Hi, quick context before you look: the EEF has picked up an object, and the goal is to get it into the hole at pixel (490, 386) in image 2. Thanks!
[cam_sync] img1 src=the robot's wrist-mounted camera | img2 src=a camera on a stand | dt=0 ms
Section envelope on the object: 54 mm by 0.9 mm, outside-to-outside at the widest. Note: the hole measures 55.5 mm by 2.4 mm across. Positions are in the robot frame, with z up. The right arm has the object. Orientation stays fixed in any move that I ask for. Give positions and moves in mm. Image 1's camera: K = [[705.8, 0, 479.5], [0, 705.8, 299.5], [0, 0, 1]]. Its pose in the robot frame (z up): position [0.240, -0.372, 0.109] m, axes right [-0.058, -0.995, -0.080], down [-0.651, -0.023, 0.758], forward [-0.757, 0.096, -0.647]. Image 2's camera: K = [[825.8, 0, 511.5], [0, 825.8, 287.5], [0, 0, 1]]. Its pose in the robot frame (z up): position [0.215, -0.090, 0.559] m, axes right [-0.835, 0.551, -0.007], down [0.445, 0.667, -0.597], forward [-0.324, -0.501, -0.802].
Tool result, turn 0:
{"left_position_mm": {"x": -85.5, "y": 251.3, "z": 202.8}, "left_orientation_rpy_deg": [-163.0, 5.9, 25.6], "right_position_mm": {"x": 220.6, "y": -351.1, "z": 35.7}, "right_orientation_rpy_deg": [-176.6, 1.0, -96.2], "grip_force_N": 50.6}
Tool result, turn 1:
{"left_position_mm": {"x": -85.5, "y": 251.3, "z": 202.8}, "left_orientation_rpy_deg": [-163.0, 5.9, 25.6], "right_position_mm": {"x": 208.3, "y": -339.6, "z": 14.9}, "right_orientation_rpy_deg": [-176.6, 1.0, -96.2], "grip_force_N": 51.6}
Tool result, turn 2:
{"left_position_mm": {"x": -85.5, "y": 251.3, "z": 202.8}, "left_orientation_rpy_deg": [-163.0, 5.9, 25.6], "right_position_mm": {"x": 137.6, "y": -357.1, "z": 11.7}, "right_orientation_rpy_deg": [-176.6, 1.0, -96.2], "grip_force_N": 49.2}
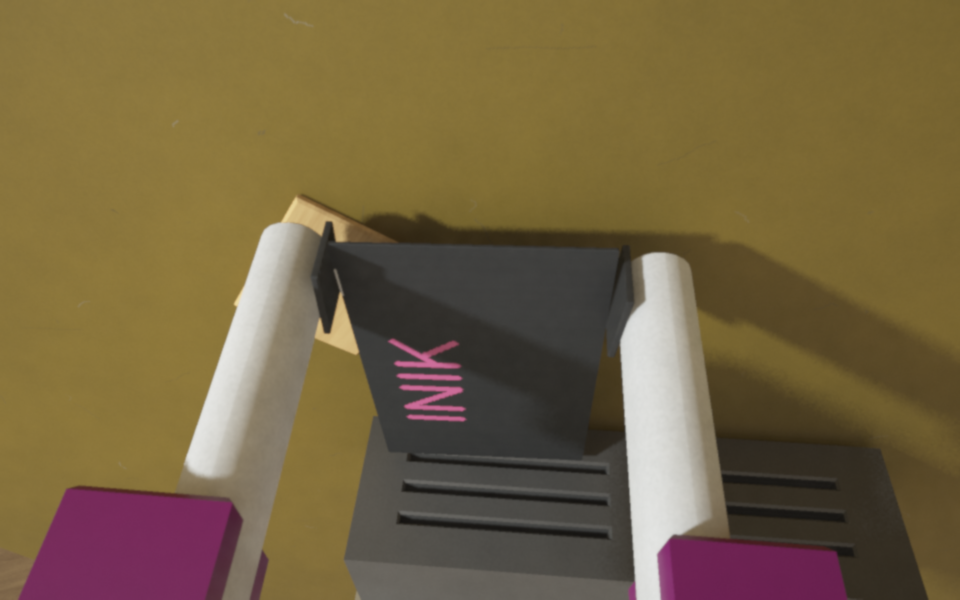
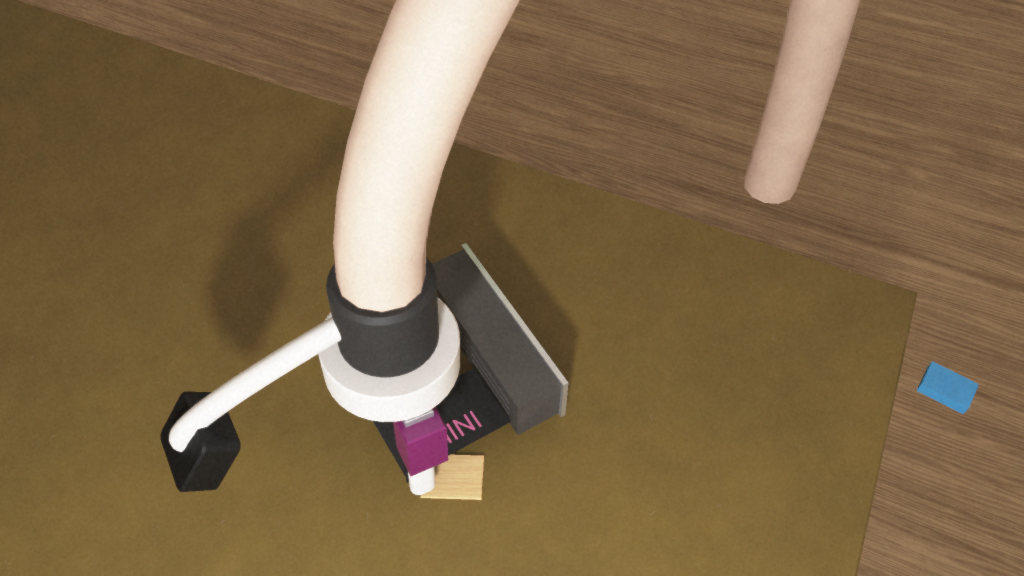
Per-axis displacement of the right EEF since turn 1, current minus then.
{"x": -70.7, "y": -17.5, "z": -3.2}
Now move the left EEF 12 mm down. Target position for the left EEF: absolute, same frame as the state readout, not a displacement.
{"x": -85.5, "y": 251.3, "z": 190.8}
